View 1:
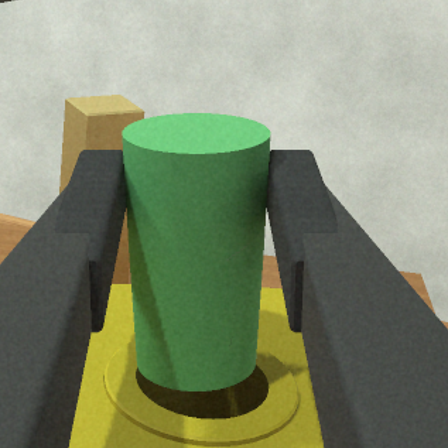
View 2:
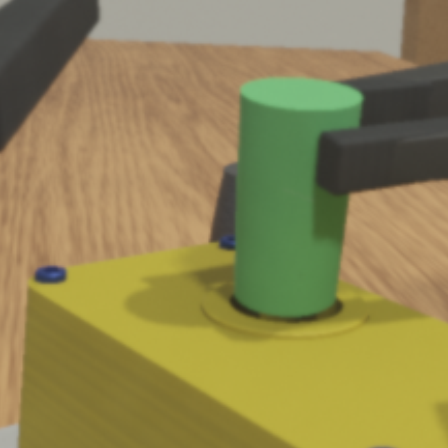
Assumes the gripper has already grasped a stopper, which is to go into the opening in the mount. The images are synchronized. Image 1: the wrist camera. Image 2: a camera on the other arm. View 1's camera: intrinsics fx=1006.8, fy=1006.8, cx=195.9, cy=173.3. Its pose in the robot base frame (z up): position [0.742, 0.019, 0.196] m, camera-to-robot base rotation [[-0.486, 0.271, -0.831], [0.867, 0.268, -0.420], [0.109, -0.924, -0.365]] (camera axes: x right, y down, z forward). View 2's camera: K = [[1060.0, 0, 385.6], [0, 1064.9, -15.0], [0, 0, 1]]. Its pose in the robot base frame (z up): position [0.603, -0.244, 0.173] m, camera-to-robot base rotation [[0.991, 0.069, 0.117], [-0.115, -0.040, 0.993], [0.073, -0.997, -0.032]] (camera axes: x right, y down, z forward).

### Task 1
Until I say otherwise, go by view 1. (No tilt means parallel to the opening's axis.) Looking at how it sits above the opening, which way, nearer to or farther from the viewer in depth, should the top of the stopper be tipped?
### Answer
Toward the viewer
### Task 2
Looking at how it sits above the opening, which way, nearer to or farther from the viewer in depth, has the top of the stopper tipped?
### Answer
Away from the viewer
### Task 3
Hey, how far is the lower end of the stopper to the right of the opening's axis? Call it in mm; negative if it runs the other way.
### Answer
-1
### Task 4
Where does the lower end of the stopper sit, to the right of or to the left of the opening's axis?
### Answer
left
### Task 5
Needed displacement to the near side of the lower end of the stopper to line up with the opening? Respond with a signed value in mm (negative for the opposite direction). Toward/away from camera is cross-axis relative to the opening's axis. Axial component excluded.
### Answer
1
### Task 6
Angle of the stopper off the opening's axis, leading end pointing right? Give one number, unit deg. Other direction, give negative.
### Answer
6
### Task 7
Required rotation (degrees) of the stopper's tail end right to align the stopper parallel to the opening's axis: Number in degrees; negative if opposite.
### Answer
6
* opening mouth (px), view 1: [202, 379]
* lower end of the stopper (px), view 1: [196, 360]
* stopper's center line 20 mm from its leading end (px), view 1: [196, 248]
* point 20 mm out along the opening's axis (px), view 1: [216, 271]
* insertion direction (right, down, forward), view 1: [-0.11, 0.92, 0.37]
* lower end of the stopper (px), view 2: [285, 292]
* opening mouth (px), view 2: [286, 302]
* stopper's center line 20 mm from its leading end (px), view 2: [293, 192]
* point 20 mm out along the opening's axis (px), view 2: [293, 199]
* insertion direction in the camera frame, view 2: [-0.07, 1.00, 0.03]
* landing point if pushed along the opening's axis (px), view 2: [284, 305]
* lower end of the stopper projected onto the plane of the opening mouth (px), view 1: [194, 374]
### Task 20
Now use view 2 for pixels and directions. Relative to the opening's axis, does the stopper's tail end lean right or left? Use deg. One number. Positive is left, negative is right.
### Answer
-1
